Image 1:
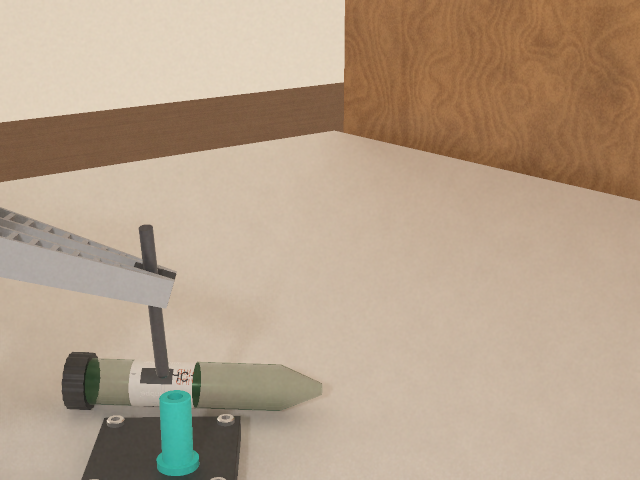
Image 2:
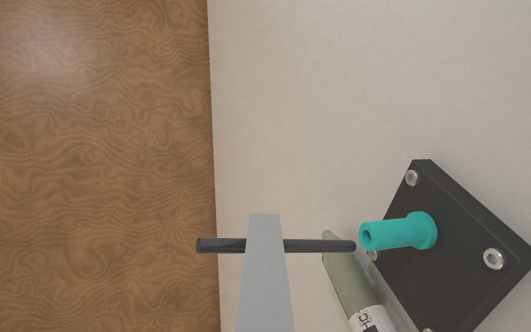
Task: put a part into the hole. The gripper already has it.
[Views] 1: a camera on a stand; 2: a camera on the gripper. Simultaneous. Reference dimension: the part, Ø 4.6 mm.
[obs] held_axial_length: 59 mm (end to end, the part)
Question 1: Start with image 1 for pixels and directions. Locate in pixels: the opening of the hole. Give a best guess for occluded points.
[175, 396]

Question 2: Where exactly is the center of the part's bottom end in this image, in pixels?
[163, 377]

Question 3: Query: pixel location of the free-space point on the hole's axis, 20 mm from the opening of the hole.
[172, 343]

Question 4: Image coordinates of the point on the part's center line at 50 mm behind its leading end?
[148, 252]

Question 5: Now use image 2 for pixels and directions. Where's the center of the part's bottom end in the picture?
[354, 246]

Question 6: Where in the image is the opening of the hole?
[366, 236]

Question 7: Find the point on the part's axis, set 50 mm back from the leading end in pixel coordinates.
[228, 245]

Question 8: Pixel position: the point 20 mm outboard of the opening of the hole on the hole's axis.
[320, 242]

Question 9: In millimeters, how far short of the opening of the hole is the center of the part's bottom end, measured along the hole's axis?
7.6 mm

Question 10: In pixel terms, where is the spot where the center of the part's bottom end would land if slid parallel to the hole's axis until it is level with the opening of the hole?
[371, 243]

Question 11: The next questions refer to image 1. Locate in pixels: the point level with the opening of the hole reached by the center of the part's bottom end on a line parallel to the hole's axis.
[164, 396]

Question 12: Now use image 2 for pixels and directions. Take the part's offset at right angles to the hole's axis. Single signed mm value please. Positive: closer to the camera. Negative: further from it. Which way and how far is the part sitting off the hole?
2.5

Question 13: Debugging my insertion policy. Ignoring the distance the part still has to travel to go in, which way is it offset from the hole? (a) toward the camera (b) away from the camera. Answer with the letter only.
a

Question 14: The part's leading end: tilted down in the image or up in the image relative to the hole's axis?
Down

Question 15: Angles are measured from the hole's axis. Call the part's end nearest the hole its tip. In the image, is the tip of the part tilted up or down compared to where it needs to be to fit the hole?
down

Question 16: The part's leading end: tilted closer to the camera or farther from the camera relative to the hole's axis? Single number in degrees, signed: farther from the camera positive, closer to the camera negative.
10

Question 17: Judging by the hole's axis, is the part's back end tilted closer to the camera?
Yes
